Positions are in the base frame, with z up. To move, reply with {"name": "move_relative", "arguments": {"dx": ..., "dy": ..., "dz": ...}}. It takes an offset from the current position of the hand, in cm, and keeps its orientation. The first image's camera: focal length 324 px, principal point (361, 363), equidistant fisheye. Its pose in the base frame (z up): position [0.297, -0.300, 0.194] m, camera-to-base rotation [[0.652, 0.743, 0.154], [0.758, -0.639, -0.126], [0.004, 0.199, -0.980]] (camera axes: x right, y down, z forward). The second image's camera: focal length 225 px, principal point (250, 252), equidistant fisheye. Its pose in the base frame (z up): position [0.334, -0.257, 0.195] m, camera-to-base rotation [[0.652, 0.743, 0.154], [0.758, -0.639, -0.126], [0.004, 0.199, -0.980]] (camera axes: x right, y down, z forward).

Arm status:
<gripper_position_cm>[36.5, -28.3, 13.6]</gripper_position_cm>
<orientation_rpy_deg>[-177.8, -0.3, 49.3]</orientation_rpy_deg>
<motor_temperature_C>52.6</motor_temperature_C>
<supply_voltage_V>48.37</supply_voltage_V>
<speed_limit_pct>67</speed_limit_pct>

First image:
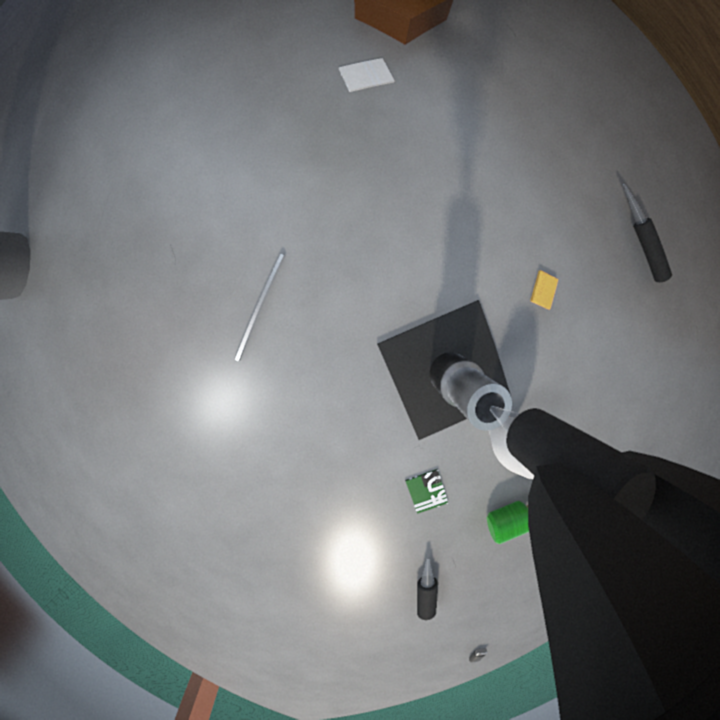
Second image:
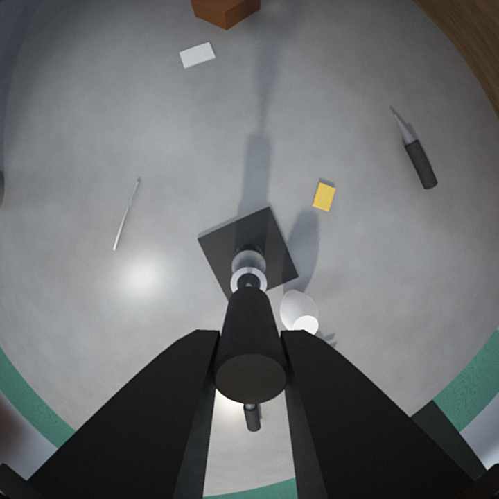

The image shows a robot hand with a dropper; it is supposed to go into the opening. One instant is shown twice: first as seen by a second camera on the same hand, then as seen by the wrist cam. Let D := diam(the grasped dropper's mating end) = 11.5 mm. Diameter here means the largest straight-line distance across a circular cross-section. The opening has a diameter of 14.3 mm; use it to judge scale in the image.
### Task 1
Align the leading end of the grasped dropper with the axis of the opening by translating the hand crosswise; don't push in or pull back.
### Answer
{"name": "move_relative", "arguments": {"dx": 0.0, "dy": 0.0, "dz": 0.0}}
